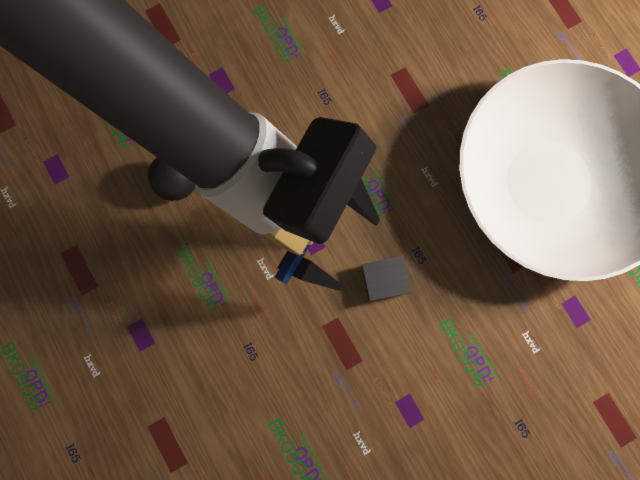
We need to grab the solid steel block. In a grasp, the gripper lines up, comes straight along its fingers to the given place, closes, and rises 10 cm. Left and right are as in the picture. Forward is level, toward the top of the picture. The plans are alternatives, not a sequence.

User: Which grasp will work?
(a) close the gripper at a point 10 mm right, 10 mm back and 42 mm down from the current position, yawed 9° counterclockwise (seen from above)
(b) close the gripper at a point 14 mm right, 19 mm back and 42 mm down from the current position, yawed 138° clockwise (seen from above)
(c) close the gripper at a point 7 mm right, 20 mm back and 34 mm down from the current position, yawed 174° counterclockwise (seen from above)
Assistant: (b)

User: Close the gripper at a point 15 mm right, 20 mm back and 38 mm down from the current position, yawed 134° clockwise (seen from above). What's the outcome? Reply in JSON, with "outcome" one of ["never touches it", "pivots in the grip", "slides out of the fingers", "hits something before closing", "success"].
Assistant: {"outcome": "success"}

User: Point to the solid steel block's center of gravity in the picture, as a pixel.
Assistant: (385, 278)

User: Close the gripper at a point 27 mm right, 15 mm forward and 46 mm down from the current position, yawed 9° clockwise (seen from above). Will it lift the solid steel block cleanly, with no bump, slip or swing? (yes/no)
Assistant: no

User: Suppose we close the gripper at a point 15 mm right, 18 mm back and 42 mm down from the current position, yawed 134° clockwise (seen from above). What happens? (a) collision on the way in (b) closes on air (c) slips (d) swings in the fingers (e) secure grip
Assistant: e

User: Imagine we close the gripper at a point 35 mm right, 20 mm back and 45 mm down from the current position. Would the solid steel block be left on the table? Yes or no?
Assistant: No

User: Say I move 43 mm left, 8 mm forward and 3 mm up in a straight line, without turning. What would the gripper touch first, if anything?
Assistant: Nothing
